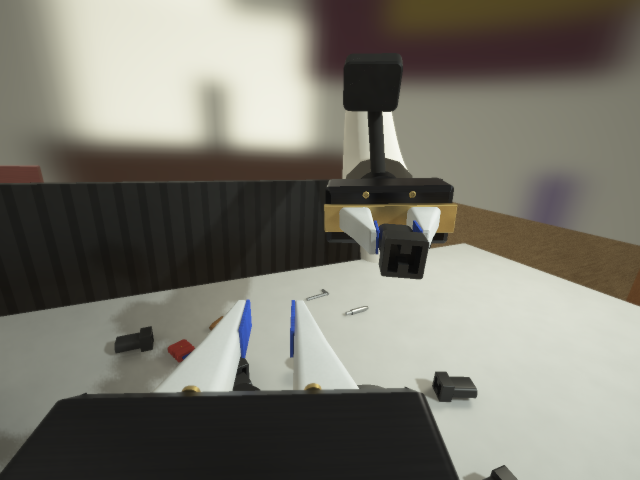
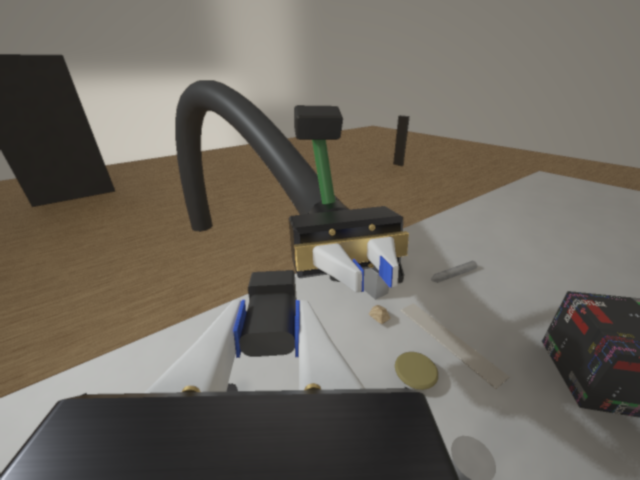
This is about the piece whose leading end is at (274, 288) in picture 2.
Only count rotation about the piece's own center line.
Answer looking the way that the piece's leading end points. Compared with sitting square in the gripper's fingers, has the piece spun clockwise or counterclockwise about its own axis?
Counterclockwise
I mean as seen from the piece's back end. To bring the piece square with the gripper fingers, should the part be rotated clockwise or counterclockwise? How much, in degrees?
4° clockwise
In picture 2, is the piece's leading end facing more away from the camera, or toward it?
Away
